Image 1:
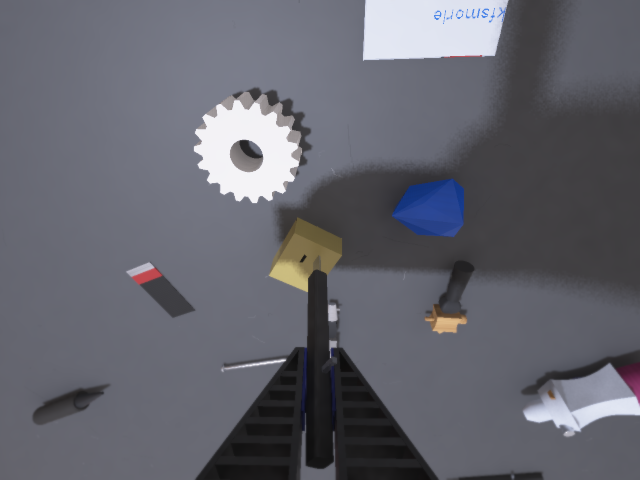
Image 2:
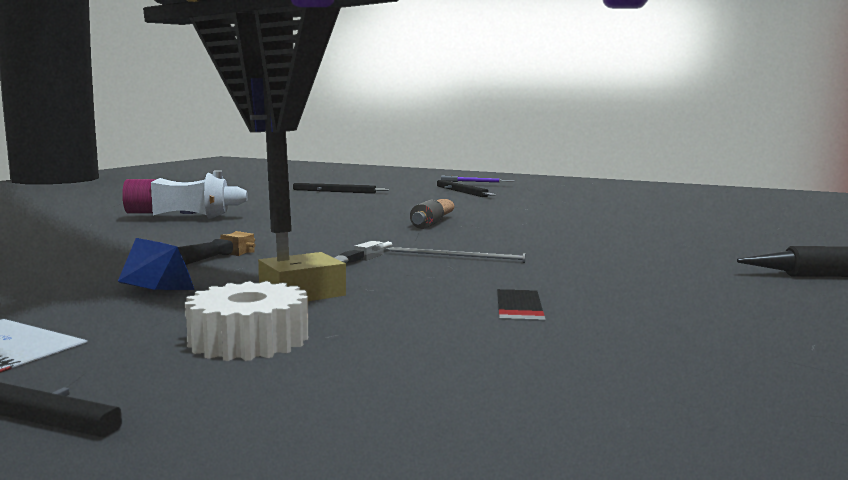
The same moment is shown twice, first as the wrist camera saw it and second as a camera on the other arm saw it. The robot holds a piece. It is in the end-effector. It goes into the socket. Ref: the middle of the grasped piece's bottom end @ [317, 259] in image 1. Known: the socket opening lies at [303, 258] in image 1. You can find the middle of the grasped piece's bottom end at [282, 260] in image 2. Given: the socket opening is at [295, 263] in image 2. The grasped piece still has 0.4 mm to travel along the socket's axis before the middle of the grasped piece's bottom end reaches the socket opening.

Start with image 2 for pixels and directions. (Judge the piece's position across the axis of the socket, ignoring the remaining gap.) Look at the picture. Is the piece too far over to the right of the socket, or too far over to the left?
left

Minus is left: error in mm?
-5.1 mm

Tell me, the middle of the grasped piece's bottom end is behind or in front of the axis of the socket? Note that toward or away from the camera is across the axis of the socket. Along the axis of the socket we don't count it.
Behind

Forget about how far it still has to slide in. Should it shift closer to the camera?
Yes

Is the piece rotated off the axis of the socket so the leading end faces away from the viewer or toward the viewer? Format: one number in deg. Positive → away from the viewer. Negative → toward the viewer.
-3

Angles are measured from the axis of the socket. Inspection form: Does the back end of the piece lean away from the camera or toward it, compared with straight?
The back end leans 3° away from the camera.
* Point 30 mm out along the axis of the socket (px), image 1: [296, 307]
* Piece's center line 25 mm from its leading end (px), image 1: [317, 300]
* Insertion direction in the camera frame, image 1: [0.05, -0.57, 0.82]
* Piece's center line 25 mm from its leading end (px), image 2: [279, 198]
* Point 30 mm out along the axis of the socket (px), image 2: [293, 188]
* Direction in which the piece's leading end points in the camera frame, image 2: [0.02, 0.99, 0.15]
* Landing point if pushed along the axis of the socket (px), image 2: [282, 261]
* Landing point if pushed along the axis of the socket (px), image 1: [317, 258]

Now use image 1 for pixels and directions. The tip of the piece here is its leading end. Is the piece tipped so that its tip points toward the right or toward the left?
Its tip points toward the left.
